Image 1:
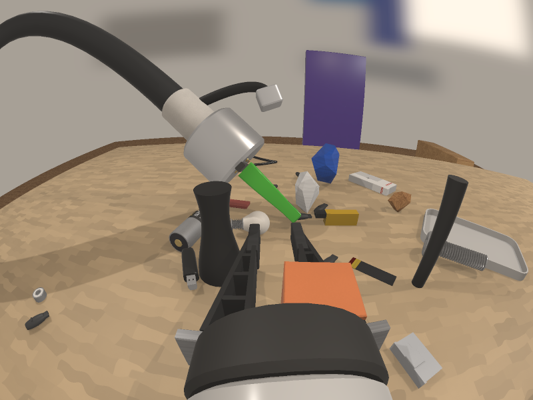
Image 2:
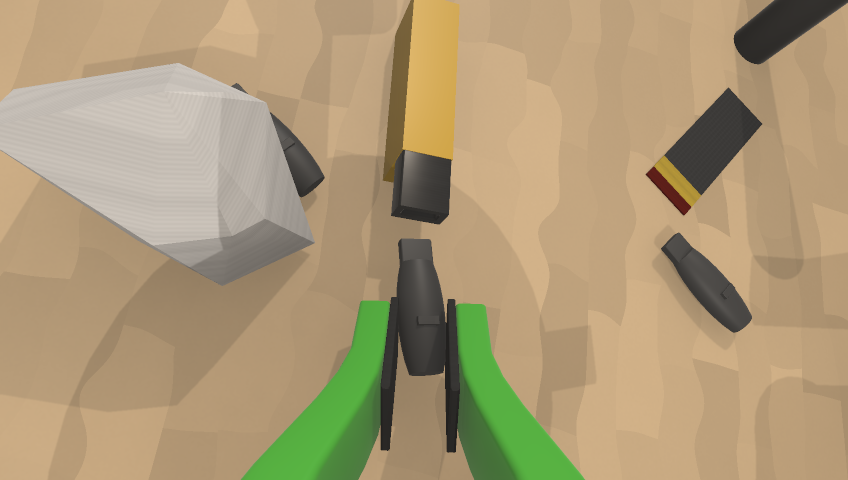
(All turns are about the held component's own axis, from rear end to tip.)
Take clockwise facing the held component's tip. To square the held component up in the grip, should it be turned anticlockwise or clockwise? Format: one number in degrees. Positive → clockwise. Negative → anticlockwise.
18
